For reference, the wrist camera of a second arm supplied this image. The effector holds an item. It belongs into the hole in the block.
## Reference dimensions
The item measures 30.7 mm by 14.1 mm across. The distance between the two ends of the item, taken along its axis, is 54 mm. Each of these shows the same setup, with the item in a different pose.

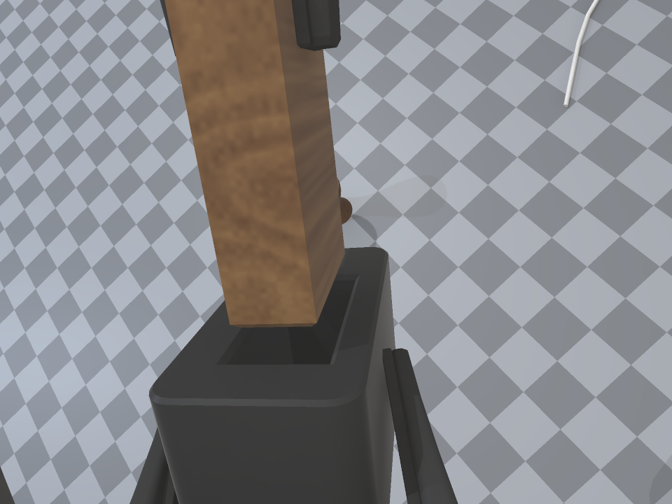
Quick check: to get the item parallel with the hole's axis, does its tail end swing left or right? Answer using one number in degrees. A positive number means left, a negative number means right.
0
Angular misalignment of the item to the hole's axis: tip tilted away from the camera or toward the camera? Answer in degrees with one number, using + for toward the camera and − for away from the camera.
0
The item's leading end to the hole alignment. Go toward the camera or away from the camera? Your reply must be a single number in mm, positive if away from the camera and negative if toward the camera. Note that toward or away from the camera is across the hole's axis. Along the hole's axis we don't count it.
0
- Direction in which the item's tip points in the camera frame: [0.11, 0.94, 0.33]

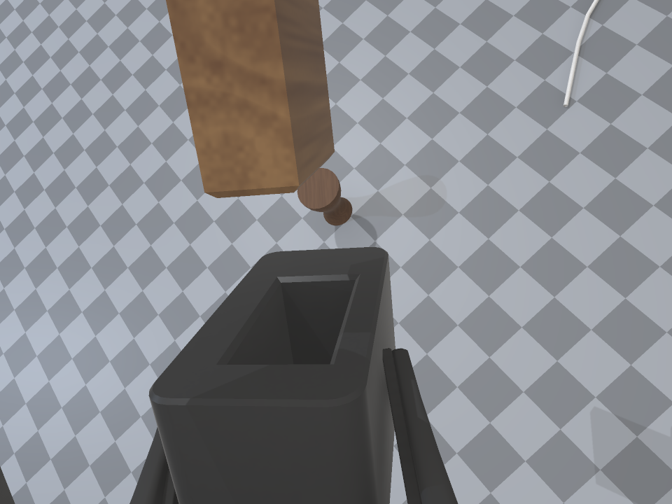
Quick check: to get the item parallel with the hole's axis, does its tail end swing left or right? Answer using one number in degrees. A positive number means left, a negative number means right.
0
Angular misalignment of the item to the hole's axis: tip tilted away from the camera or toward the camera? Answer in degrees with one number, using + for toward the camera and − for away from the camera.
0
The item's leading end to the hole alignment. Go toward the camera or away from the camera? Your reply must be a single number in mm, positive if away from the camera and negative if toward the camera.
0
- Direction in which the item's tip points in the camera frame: [0.11, 0.94, 0.33]

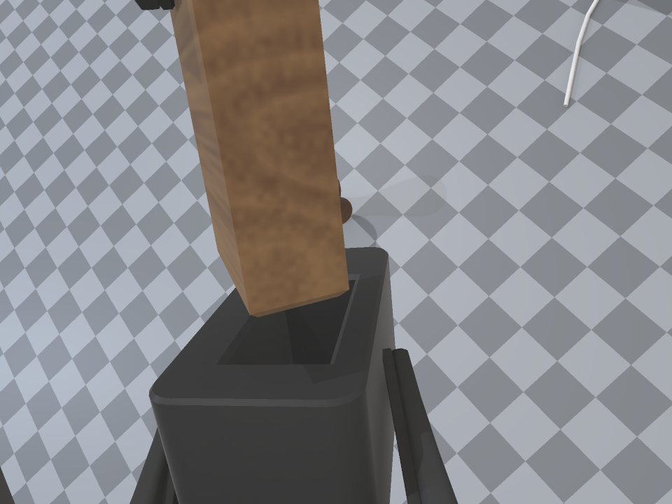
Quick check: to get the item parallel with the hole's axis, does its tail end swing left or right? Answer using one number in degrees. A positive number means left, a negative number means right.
0
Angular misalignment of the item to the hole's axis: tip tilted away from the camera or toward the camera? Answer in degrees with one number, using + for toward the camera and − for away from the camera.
0
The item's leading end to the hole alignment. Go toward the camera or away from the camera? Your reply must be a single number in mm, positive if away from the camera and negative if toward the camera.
8
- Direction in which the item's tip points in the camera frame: [0.11, 0.94, 0.33]

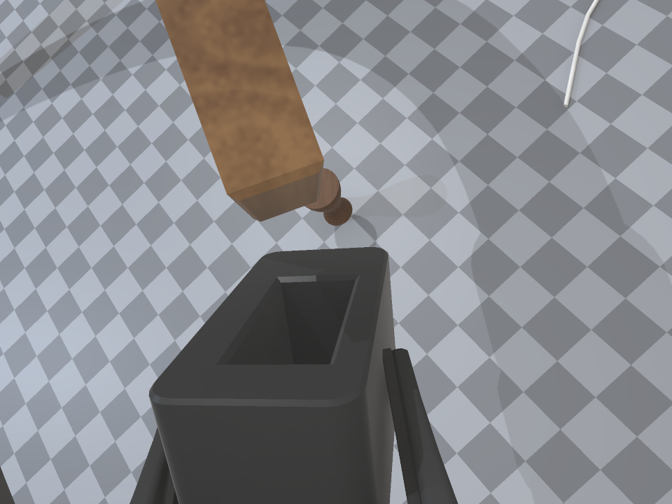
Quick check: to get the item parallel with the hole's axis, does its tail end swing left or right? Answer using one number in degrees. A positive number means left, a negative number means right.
-12
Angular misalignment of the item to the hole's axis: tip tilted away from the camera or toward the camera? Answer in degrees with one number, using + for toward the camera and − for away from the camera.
22
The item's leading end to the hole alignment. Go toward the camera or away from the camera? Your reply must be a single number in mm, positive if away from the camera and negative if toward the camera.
3
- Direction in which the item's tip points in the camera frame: [0.35, 0.94, -0.02]

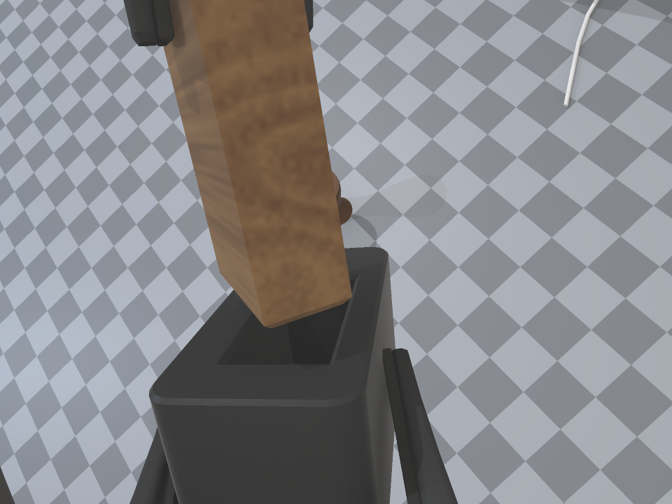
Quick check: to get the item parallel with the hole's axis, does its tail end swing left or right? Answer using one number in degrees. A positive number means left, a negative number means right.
-3
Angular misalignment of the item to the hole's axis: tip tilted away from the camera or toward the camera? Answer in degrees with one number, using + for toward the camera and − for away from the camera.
2
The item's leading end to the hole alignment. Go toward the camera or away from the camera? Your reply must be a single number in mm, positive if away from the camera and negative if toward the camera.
4
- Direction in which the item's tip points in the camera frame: [0.16, 0.94, 0.30]

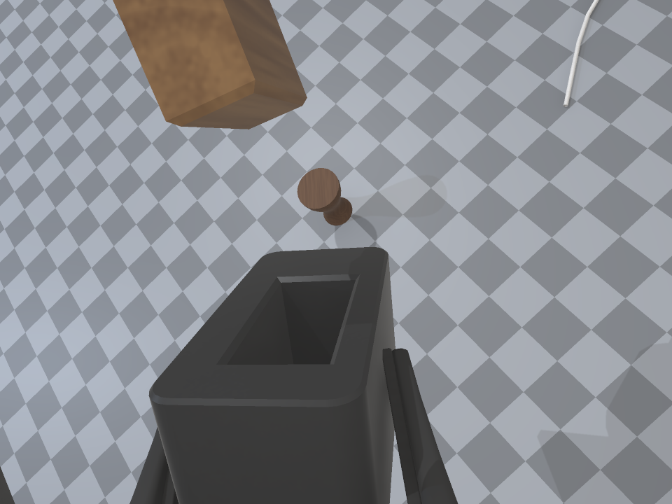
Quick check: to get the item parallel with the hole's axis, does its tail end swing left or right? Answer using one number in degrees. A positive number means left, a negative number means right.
-14
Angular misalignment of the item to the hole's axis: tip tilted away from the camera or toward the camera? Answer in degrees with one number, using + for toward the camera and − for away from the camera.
12
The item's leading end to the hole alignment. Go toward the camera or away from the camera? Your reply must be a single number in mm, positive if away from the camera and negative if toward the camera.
-1
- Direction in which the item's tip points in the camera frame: [0.36, 0.92, 0.16]
